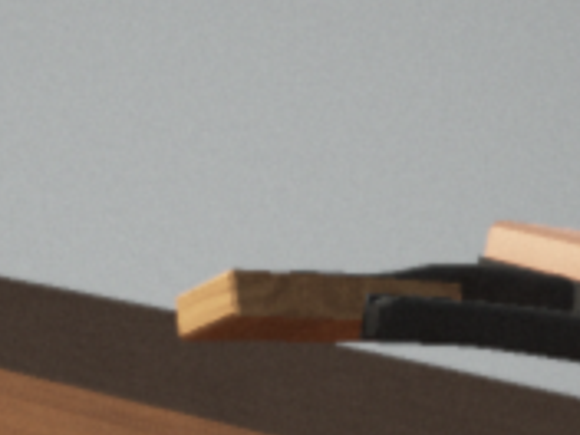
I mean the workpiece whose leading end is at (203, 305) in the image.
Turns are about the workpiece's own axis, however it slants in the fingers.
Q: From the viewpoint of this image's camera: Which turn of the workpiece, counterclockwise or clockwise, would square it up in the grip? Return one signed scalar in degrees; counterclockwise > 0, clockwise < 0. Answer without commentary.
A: -26

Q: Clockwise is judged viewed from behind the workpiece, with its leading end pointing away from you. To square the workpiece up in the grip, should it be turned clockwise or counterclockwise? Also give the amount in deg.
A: 26 degrees counterclockwise

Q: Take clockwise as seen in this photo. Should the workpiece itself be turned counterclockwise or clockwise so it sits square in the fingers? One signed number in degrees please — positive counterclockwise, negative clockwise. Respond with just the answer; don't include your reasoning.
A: -26

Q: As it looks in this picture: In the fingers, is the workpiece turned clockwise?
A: No
